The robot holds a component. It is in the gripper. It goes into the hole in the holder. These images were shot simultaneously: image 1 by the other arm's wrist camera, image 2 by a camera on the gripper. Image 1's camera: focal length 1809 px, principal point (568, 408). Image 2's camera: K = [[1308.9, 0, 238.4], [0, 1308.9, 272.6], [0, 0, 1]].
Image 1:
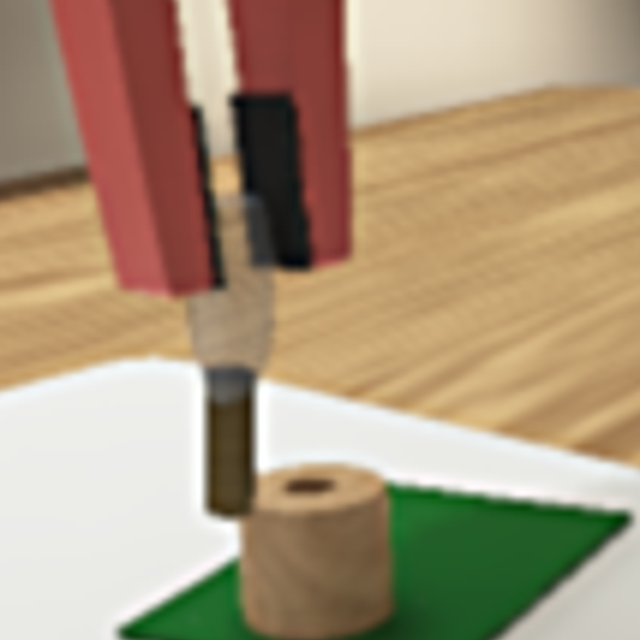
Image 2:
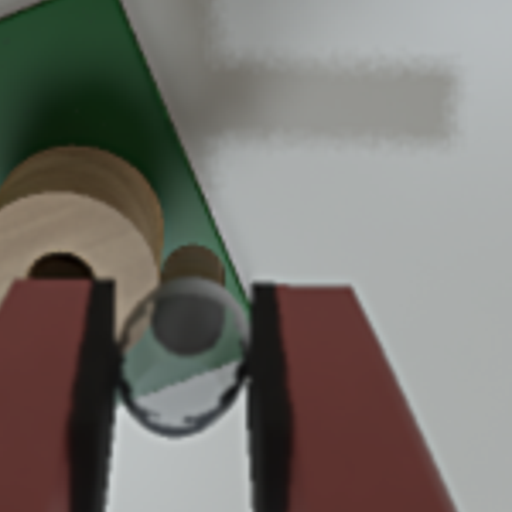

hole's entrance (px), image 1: (310, 485)
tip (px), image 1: (229, 509)
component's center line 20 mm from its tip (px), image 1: (231, 381)
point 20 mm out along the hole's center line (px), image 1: (301, 357)
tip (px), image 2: (193, 275)
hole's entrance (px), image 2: (61, 285)
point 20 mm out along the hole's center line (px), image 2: (40, 356)
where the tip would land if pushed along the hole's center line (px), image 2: (193, 273)
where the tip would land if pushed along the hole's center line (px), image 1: (229, 514)
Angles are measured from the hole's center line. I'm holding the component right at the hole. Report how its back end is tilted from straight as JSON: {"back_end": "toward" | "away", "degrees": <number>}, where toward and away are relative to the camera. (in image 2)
{"back_end": "toward", "degrees": 8}
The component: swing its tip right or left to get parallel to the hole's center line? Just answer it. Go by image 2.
left
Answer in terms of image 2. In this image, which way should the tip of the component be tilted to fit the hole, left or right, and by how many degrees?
Left, 2 degrees
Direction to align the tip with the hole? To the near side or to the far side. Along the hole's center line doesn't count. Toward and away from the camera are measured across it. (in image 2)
far side
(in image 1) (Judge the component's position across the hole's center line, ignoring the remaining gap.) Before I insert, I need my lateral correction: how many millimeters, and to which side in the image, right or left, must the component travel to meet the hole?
12.0 mm, right
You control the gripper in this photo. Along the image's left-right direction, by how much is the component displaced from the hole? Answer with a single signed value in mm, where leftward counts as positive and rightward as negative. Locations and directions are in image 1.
+12.0 mm
